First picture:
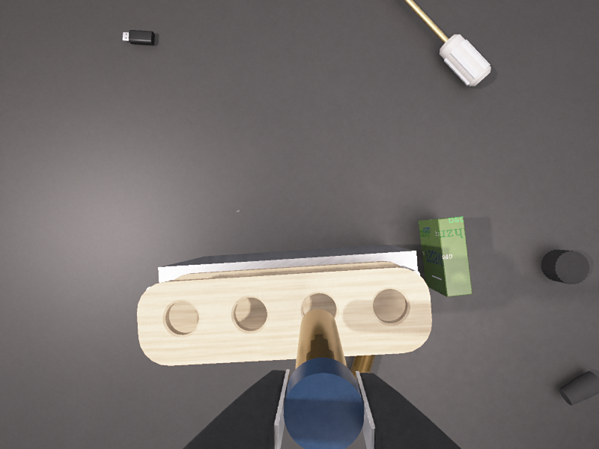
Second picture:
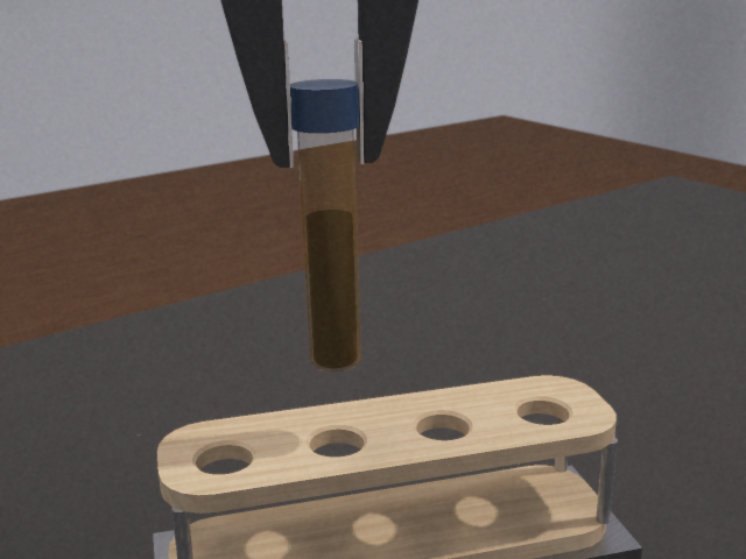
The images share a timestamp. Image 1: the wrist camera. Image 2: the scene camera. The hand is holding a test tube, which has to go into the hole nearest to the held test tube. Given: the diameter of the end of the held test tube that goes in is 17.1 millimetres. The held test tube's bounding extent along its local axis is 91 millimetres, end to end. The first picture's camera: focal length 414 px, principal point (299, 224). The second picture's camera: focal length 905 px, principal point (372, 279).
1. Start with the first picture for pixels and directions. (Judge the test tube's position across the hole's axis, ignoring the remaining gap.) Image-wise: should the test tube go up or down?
Up
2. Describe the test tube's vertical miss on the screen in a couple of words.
Too far down
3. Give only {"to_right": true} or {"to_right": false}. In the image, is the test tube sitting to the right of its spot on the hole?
{"to_right": false}
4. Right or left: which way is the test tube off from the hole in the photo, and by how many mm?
Left, 0.8 mm
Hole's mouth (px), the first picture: (319, 310)
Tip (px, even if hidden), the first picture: (318, 326)
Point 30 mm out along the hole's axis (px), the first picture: (320, 323)
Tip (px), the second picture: (335, 361)
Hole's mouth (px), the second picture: (336, 440)
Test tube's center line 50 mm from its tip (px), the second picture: (329, 217)
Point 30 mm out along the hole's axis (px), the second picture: (334, 361)
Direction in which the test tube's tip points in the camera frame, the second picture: [0.03, 0.93, 0.36]
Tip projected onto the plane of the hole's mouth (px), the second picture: (338, 437)
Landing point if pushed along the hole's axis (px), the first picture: (318, 314)
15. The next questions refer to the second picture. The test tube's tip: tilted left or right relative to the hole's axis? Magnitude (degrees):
Right, 0.8°
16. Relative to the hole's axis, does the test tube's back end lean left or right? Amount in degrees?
Left, 0.8°
